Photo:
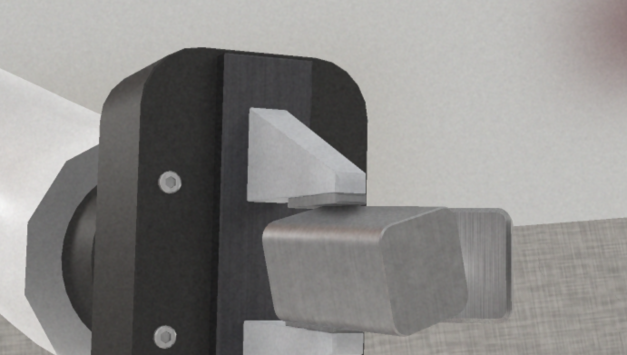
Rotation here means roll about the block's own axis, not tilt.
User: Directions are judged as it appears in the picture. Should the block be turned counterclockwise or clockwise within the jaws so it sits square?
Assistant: clockwise
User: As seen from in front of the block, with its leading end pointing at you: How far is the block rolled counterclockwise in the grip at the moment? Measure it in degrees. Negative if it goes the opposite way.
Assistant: +15.7
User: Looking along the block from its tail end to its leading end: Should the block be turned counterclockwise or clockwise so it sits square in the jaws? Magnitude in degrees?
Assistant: counterclockwise, 15.7 degrees
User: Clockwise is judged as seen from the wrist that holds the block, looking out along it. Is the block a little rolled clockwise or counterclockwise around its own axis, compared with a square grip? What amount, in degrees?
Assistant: clockwise, 15.7 degrees
